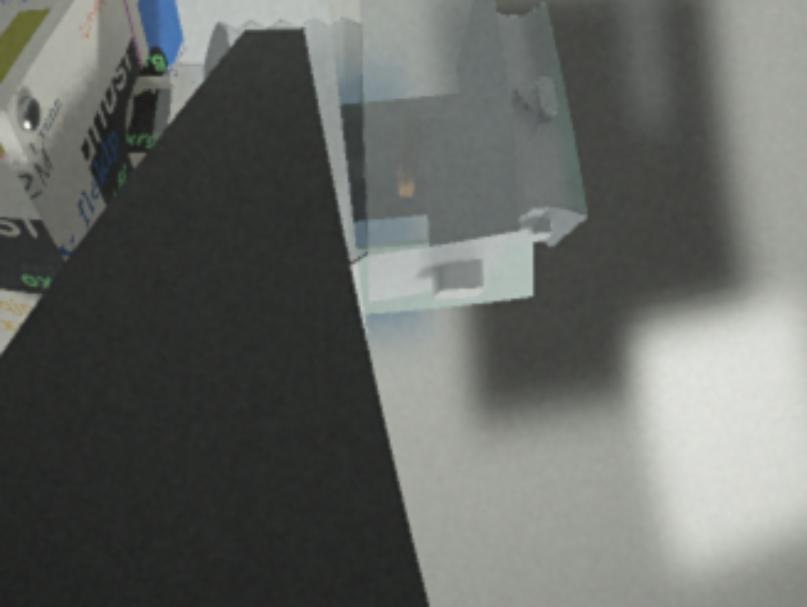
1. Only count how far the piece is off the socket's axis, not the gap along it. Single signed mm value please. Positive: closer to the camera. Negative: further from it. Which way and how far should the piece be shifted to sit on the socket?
-11.0

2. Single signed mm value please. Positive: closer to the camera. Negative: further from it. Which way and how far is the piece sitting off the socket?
11.0

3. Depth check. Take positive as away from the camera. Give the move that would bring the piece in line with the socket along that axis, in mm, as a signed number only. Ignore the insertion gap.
+11.0

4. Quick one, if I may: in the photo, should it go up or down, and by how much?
Up, 5.8 mm

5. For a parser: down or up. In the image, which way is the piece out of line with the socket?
down

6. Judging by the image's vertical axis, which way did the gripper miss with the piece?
Down
